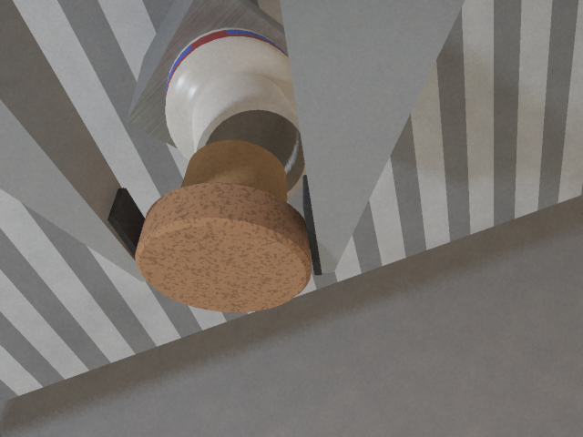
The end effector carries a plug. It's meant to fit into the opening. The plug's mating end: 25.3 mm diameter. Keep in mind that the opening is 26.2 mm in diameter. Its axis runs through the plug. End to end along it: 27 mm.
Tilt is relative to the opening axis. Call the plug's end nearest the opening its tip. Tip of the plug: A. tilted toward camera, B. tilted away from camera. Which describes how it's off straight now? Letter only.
A
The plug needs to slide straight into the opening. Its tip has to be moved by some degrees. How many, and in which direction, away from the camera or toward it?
16.8 degrees, away from the camera.
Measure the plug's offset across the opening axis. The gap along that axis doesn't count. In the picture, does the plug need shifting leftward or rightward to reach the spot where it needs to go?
It needs shifting rightward.
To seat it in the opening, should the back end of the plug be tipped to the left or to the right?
right
